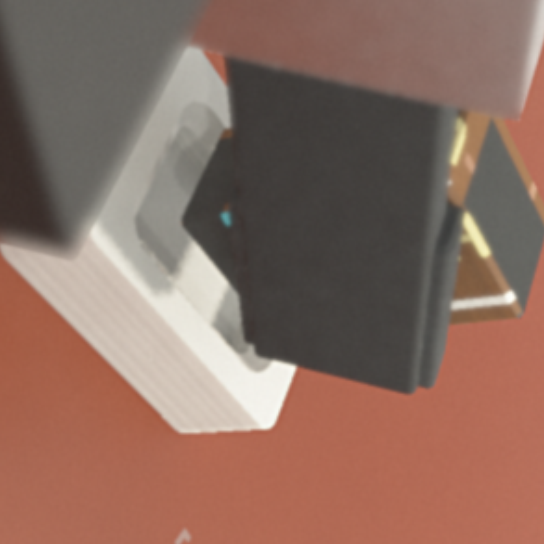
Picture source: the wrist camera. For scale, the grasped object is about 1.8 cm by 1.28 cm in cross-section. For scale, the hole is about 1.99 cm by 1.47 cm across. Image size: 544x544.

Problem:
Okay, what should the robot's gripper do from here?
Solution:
It's lined up and straight, so slide it straight in.
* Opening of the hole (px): x=230, y=241
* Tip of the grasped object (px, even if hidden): x=249, y=239
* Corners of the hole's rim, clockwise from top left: x=199, y=114, x=301, y=254, x=258, y=360, x=144, y=226
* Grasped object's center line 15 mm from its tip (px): x=377, y=218
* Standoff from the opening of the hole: 2.4 mm
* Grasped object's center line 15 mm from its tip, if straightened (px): x=377, y=218
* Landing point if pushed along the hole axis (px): x=230, y=242
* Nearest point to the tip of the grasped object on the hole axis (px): x=249, y=238
